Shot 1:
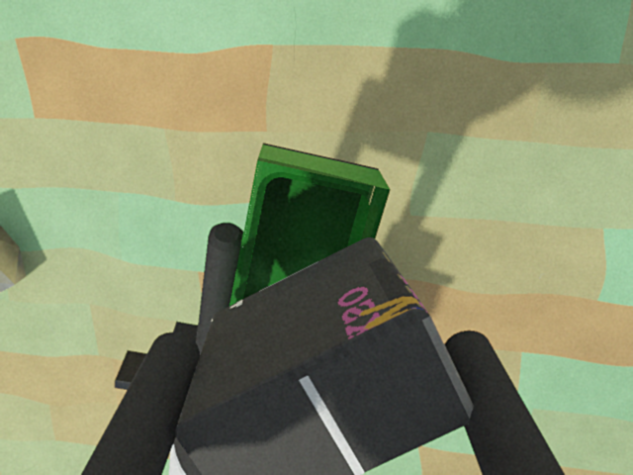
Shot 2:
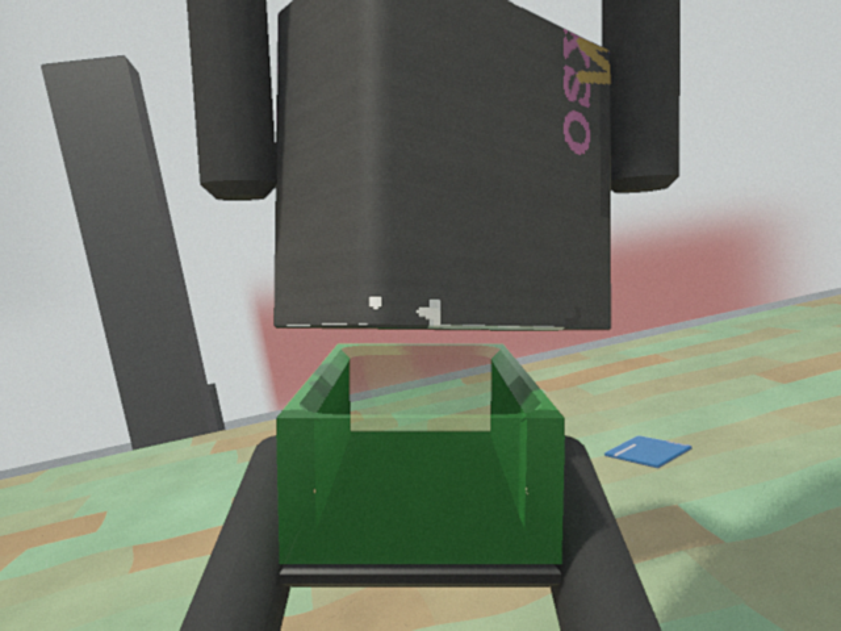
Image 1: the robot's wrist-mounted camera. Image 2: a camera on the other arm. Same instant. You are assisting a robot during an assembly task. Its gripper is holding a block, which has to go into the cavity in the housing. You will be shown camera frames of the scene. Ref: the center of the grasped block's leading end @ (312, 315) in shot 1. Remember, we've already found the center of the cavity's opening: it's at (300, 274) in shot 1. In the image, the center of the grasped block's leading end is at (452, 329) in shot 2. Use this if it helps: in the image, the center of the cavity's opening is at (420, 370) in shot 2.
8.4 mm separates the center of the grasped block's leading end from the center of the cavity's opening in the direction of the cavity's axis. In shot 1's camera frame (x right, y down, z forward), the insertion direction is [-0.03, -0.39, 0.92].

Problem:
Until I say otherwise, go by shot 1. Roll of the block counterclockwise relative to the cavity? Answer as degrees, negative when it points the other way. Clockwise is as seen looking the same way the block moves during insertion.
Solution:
-51
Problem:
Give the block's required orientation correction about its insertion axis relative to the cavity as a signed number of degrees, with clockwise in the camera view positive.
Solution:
-51°
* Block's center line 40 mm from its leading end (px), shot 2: (453, 89)
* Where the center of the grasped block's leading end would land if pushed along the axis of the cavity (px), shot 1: (311, 300)
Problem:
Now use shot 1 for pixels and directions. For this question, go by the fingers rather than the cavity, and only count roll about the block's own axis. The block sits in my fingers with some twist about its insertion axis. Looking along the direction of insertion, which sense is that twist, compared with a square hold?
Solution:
Counterclockwise
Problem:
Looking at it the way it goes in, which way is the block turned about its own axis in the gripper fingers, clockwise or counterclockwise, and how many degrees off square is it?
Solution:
26° counterclockwise
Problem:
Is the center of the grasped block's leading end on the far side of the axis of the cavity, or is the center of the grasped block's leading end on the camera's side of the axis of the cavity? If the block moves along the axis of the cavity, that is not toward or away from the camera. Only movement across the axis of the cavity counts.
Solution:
Far side
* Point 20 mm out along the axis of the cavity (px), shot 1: (300, 310)
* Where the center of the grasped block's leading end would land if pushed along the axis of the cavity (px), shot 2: (452, 380)
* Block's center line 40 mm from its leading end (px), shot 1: (323, 396)
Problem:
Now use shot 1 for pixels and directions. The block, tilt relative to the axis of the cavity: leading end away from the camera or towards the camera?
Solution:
Away
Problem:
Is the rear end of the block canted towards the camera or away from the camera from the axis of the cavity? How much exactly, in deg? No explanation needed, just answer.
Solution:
Towards, 8 deg
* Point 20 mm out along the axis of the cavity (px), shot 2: (420, 258)
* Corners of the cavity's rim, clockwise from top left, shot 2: (352, 346), (488, 346), (532, 410), (308, 410)
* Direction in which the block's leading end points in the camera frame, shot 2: [-0.01, 1.00, -0.03]
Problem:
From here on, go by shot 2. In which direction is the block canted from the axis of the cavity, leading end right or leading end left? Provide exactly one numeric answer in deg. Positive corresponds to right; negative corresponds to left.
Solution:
0
